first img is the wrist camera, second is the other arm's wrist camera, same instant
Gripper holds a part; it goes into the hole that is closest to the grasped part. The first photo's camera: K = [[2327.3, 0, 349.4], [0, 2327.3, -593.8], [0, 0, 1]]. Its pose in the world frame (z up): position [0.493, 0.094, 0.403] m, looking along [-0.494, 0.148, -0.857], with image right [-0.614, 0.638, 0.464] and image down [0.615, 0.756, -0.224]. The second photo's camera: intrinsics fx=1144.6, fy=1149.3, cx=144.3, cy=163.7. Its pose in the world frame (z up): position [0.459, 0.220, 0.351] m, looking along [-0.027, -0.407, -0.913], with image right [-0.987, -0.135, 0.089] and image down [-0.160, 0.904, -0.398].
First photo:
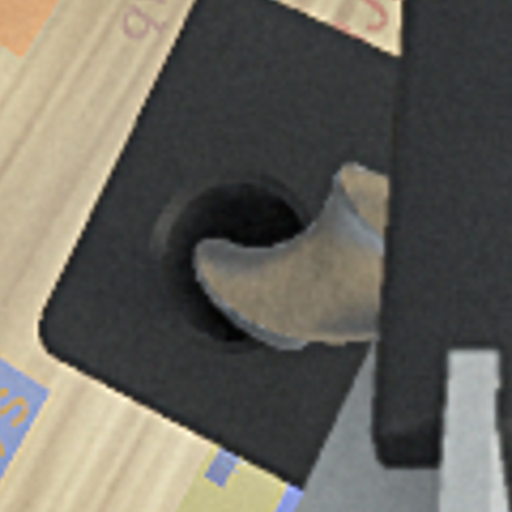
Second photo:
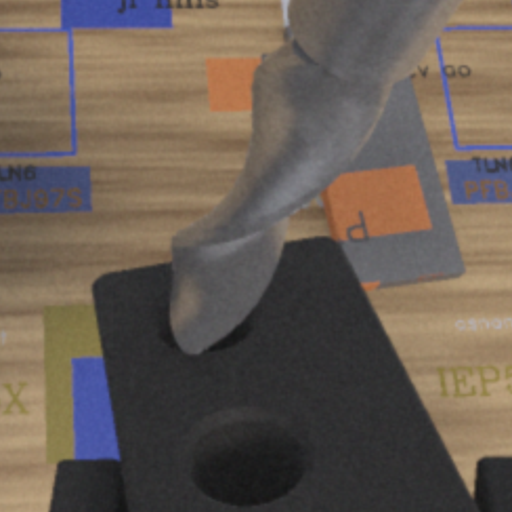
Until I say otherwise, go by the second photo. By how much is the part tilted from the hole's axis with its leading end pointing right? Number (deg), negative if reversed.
-18.5

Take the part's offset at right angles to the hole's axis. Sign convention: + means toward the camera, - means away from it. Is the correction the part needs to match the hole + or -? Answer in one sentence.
The correction is -.

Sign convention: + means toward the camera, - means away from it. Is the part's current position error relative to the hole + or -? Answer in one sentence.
The error is +.

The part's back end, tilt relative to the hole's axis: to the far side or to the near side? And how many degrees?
26.3° to the near side
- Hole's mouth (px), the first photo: [233, 259]
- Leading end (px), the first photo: [252, 294]
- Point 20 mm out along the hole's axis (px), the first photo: [186, 231]
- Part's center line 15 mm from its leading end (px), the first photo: [318, 268]
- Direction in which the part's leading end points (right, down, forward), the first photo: [-0.39, 0.45, 0.80]
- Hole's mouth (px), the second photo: [203, 314]
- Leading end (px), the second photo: [191, 308]
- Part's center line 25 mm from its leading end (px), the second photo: [251, 206]
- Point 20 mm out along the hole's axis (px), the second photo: [189, 186]
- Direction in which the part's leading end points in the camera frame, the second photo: [-0.23, 0.55, 0.80]
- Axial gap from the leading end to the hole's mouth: 4 mm
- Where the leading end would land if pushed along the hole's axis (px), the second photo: [194, 334]
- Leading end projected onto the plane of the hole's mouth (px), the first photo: [261, 298]
